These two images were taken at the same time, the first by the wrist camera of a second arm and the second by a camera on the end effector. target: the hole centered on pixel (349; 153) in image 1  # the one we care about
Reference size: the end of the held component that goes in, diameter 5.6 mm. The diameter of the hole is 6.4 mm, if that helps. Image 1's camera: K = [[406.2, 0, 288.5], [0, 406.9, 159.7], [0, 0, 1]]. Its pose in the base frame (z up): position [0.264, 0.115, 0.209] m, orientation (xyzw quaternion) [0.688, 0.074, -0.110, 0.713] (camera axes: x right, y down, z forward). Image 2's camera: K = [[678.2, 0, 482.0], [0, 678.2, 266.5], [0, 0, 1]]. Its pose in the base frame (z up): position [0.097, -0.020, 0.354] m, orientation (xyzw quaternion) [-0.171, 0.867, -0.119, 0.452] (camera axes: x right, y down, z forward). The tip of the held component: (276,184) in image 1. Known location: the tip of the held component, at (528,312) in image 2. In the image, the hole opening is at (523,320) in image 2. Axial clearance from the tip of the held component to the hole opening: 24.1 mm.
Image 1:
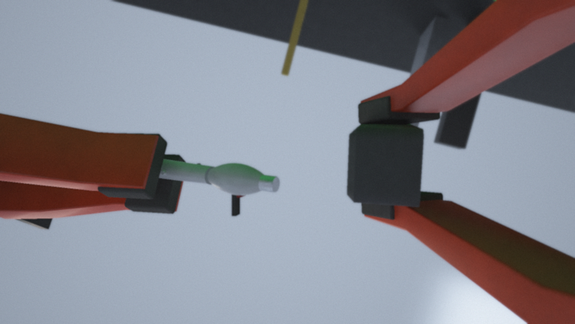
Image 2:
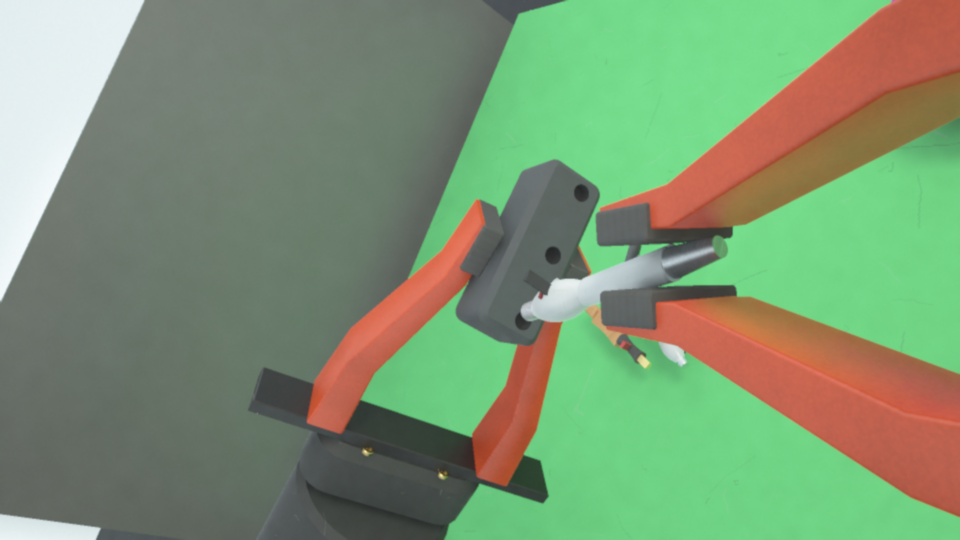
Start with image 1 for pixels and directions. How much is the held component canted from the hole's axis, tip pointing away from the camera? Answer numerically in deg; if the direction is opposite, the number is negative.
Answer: -15

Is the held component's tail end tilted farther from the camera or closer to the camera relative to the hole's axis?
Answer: farther

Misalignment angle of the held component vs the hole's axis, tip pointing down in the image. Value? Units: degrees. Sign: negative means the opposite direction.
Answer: 3

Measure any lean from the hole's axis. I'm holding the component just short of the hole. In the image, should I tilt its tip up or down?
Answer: Up

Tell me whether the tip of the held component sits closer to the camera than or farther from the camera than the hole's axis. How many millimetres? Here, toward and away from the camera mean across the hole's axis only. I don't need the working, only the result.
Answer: 0.2 mm closer

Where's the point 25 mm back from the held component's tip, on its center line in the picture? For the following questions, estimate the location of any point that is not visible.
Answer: (216,176)

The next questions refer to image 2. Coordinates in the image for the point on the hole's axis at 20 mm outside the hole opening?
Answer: (553,323)

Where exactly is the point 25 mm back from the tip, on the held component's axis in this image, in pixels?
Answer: (582,293)

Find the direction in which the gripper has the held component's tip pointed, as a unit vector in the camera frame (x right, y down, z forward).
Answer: [-0.53, 0.25, 0.81]

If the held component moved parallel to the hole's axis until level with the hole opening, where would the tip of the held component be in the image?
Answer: (493,310)

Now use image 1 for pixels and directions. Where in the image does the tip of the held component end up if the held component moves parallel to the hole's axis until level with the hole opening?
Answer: (347,188)

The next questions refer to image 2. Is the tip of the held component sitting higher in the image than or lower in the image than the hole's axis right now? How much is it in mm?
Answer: 2.9 mm higher

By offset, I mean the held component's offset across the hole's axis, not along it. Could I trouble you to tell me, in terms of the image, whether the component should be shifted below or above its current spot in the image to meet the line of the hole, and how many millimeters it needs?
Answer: Below, 2.9 mm

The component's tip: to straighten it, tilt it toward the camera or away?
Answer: Away, by 7°.

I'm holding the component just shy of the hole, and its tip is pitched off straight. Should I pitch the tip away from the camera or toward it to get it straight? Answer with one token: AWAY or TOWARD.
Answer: AWAY
